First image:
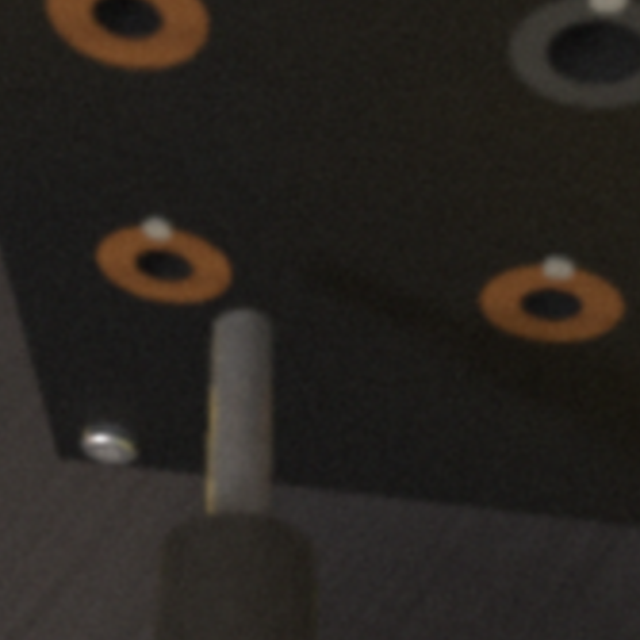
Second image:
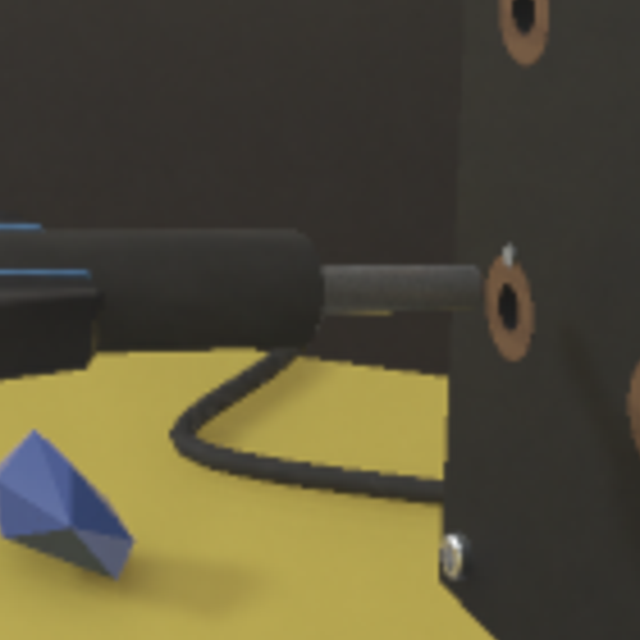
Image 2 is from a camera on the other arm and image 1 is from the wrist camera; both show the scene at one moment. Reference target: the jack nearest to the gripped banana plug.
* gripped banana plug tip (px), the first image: [243, 321]
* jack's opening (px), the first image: [164, 265]
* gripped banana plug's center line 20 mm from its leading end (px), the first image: [236, 584]
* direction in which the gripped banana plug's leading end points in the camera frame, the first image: [0.04, -0.72, 0.70]
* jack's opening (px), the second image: [509, 307]
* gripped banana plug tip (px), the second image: [476, 287]
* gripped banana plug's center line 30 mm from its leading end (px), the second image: [164, 291]
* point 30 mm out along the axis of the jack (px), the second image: [201, 340]
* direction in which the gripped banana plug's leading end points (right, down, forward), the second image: [0.88, 0.01, 0.47]
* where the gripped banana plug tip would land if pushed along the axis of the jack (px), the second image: [546, 279]
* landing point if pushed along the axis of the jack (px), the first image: [257, 236]
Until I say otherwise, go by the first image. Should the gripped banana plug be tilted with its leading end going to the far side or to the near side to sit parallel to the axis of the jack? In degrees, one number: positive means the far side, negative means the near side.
-8
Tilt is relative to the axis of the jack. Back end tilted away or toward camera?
toward
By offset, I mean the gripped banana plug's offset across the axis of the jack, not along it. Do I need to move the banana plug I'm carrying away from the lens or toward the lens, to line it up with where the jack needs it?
I need to move it away from the lens.
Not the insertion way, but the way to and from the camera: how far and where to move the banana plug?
6 mm farther from the camera
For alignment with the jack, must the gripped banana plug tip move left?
yes
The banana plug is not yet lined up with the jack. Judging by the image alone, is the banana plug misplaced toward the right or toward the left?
Toward the right
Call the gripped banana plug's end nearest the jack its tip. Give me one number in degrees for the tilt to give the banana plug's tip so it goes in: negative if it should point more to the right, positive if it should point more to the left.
-6°
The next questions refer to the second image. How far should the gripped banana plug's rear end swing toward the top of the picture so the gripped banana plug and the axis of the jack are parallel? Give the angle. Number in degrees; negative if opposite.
-4
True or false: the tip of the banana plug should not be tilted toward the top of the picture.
False
